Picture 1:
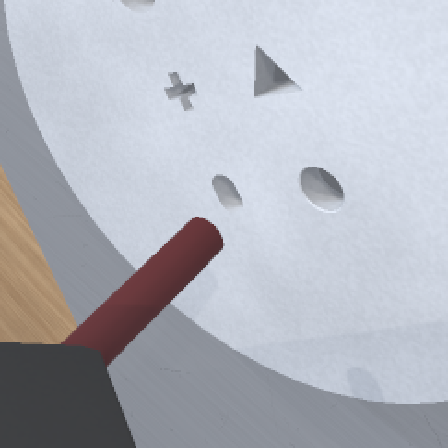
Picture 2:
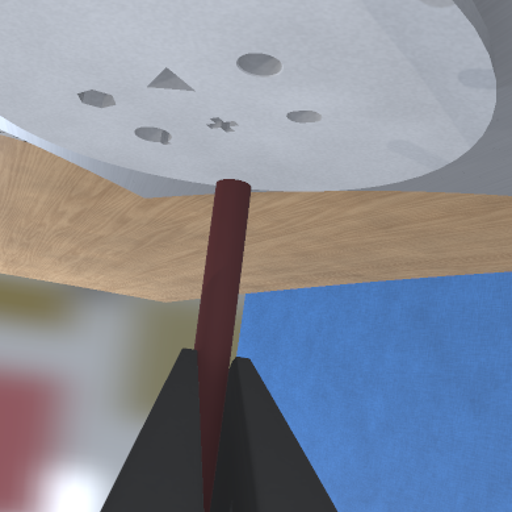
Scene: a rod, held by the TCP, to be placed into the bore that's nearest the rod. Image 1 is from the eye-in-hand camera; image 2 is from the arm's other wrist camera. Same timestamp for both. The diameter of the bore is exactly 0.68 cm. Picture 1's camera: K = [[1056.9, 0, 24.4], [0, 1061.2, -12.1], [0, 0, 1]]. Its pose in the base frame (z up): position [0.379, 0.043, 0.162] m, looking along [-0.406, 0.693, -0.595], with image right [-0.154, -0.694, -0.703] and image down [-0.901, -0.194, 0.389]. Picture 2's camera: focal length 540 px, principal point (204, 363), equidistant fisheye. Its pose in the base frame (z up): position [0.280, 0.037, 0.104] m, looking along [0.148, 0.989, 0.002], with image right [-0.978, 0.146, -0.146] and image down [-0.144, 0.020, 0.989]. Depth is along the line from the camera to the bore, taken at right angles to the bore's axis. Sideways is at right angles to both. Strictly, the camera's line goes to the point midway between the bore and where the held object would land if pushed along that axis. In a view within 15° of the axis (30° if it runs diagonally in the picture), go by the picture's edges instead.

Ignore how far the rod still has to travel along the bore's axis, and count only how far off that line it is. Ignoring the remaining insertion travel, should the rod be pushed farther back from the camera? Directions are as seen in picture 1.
No.

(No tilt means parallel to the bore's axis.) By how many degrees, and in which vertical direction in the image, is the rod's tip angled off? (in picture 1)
2° up

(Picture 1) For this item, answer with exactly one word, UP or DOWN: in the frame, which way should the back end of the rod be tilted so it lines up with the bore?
UP

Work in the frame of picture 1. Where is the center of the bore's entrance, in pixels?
(320, 189)

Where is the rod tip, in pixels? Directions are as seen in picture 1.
(205, 235)

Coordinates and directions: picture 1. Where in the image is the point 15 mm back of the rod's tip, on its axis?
(134, 304)

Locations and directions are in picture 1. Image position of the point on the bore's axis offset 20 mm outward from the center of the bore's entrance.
(235, 270)

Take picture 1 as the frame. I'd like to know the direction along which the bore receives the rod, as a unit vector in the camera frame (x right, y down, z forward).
[0.70, -0.39, 0.60]

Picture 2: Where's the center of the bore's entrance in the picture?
(259, 65)

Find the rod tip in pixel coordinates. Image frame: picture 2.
(233, 185)

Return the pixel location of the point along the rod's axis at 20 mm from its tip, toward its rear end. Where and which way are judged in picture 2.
(217, 314)

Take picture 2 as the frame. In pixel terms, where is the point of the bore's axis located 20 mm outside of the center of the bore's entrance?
(243, 184)

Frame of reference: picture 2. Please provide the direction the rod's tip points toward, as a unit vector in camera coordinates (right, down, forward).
[0.13, -0.99, 0.04]

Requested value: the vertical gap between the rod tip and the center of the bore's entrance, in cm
1.85 cm

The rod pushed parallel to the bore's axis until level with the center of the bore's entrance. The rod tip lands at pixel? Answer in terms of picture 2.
(248, 82)

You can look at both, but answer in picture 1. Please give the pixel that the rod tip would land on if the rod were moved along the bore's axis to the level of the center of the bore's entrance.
(285, 164)
